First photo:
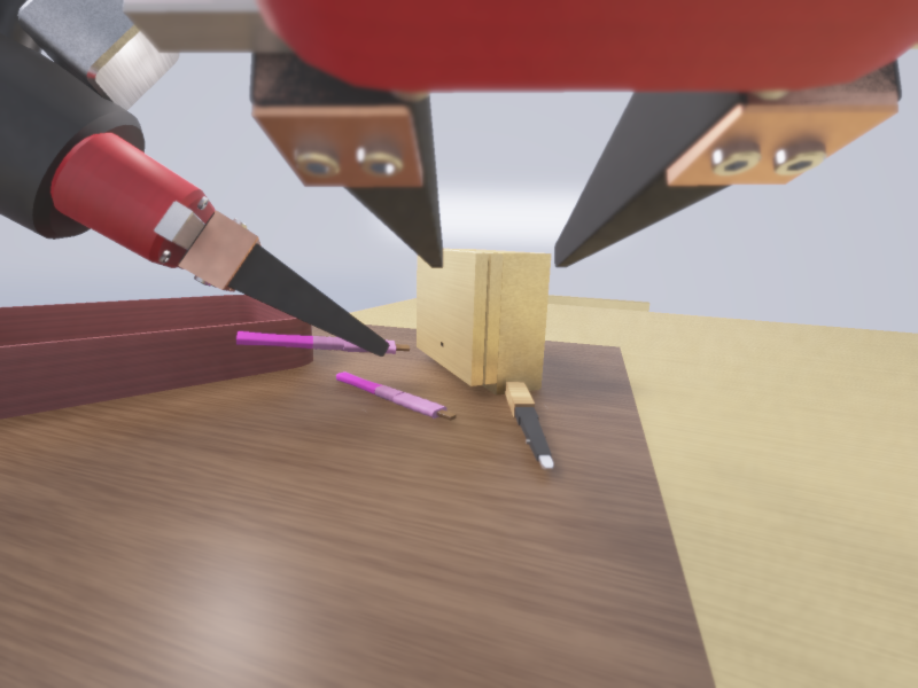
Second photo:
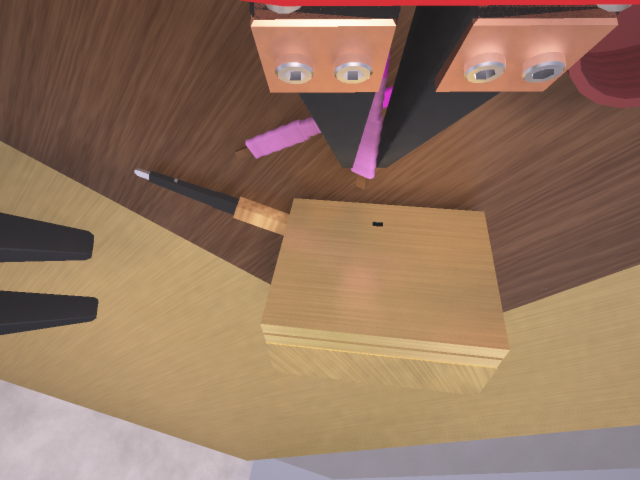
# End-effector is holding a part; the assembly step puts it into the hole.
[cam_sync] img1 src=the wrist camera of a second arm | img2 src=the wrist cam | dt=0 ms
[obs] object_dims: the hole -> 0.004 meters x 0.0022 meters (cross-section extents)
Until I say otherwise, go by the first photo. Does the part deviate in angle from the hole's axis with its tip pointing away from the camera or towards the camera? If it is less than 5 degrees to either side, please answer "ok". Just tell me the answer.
ok
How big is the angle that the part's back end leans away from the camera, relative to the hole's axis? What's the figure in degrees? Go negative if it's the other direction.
+1
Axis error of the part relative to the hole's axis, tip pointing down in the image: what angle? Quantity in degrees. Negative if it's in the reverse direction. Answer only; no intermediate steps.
+8
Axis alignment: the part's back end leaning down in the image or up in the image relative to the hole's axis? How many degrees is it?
Up, 8 degrees
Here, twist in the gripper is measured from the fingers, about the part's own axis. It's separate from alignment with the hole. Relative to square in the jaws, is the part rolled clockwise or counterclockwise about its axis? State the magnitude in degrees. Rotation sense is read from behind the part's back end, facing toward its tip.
Can't tell exactly from this view: probably between 37 degrees clockwise and 1 degree clockwise. I'd look again from closer, or from another side.
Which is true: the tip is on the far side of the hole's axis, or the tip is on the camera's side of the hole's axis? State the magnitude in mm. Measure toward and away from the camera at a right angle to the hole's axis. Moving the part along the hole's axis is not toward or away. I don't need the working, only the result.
Camera's side, 8 mm
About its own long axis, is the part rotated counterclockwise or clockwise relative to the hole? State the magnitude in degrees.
Hard to tell from this view: probably between 50 degrees clockwise and 14 degrees clockwise. I'd look again from closer, or from another side.
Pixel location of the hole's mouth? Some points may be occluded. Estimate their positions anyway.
[442, 344]
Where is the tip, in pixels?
[409, 348]
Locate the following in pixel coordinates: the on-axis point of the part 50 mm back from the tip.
[303, 341]
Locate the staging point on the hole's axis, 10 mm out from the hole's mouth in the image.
[424, 345]
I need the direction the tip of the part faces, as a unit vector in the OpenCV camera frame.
[0.92, 0.06, 0.38]
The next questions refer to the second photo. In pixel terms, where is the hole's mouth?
[377, 224]
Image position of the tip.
[360, 186]
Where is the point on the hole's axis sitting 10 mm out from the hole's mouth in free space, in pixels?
[379, 206]
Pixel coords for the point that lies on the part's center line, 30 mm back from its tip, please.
[369, 120]
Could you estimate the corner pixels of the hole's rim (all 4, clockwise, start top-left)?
[372, 221], [382, 222], [382, 226], [372, 225]
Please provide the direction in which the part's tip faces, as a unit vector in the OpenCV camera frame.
[-0.01, 0.55, 0.83]
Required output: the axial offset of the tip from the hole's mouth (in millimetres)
21 mm
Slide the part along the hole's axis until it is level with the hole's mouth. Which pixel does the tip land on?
[358, 225]
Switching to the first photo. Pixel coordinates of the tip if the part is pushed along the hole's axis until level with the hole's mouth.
[447, 345]
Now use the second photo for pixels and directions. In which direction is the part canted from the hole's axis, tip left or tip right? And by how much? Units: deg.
Left, 3 degrees
